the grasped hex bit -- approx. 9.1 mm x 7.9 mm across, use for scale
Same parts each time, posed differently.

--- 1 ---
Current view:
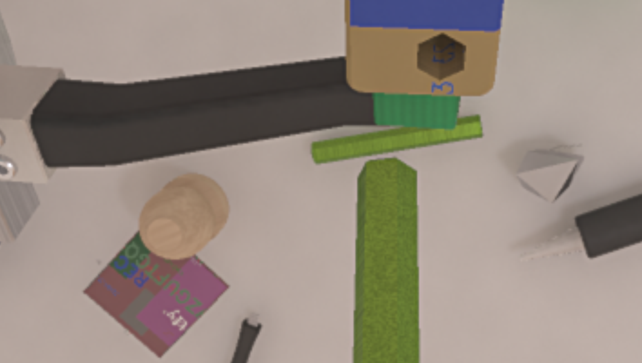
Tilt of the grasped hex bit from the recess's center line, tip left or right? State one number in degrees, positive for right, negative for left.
-3

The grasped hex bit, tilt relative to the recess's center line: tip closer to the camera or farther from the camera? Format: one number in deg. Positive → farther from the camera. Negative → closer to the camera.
-18

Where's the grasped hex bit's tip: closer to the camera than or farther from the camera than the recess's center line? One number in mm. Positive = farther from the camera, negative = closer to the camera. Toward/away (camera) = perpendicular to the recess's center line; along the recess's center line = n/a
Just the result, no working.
1.1

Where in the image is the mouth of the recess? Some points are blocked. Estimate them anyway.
(441, 57)

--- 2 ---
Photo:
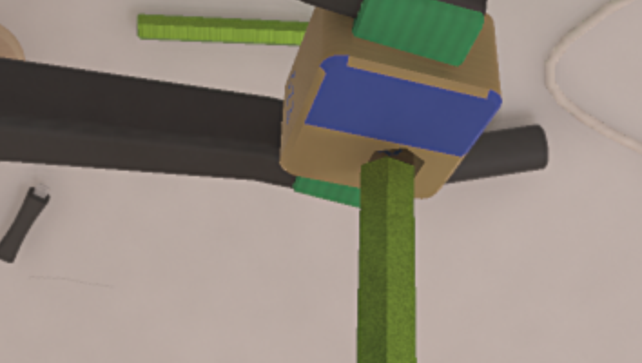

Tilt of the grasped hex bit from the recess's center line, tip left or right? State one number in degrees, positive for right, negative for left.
1

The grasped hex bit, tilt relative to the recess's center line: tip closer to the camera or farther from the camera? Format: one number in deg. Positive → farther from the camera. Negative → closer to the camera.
-2

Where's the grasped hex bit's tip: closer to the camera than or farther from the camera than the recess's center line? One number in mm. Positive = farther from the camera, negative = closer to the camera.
-2.7

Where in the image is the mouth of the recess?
(394, 165)

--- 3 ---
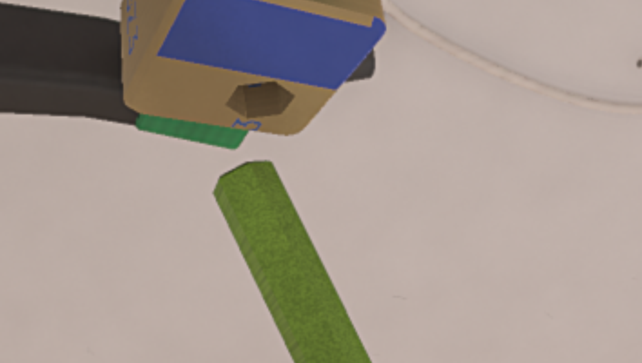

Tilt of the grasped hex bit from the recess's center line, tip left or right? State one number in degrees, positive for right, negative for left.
-19

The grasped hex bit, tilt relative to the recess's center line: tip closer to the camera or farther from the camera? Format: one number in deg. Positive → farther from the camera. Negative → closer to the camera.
-10

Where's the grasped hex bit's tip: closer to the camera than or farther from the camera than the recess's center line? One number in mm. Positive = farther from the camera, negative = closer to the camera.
3.3

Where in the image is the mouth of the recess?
(260, 100)

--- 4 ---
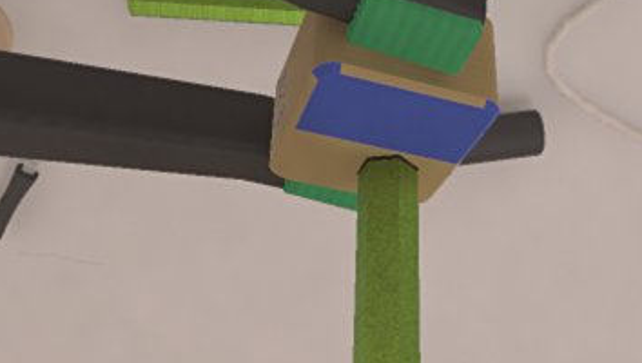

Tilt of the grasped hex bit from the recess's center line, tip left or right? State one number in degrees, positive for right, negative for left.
0

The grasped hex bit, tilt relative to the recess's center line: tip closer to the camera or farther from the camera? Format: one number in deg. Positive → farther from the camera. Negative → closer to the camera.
0

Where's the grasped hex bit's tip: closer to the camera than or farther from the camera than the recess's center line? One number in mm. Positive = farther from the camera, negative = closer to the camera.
-0.1

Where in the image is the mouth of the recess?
(387, 171)

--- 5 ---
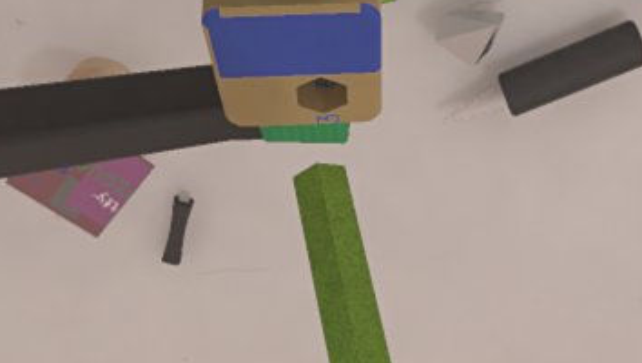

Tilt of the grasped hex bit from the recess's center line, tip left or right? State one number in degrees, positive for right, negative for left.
-10

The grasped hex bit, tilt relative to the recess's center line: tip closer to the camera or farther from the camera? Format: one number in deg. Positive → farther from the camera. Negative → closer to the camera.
1

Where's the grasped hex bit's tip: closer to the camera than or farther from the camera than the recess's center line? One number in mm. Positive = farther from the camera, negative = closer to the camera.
-4.5

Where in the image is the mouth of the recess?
(322, 95)

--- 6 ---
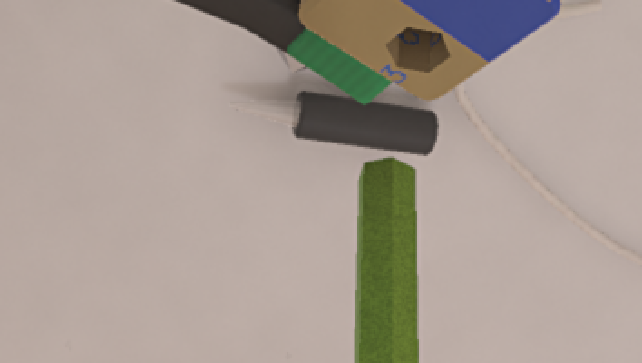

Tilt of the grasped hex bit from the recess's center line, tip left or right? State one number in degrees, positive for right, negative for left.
-4

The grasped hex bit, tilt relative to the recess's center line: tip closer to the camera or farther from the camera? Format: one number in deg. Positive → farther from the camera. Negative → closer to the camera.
-3

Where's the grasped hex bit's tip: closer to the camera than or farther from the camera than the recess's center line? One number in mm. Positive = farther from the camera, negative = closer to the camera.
13.2

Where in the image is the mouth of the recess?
(418, 50)
